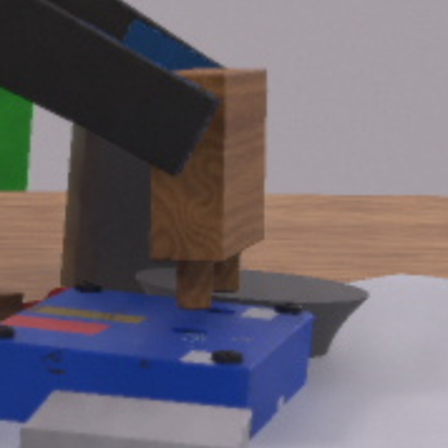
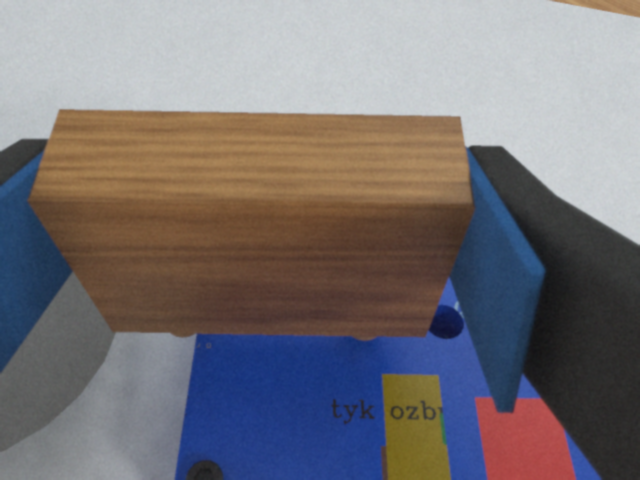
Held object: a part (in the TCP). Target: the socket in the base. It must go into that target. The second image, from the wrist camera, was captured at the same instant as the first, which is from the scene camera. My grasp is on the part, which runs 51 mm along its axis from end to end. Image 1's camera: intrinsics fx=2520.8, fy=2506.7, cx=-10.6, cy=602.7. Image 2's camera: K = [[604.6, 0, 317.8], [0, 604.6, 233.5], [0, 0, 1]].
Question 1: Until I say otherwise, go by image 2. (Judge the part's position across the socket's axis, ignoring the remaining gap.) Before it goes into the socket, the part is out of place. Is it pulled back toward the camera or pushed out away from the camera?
Pulled back
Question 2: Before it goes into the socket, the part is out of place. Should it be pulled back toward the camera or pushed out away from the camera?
Pushed out
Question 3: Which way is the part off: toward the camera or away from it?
Toward the camera, 3 mm.
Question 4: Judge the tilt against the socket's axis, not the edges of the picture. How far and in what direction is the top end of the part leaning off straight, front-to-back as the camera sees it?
5° toward the camera
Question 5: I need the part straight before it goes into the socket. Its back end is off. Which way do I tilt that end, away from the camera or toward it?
Away from the camera.
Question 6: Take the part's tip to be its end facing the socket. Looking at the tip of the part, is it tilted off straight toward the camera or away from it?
Away
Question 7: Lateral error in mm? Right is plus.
-17 mm
